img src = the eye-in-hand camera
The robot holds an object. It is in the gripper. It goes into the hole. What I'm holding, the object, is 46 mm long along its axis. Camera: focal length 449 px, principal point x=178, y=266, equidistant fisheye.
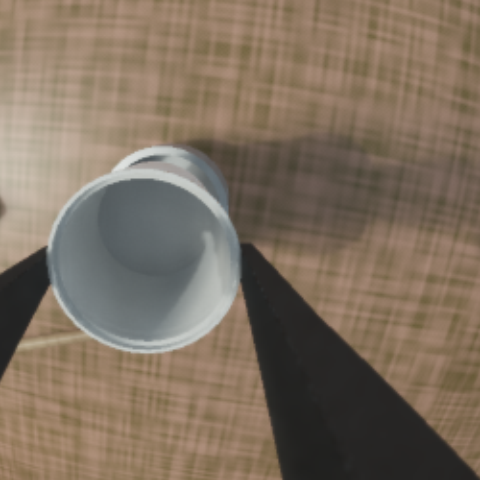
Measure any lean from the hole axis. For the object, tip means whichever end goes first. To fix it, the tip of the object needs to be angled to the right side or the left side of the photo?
It needs to be angled to the right side.
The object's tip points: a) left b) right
a
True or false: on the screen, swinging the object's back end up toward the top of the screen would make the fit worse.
False
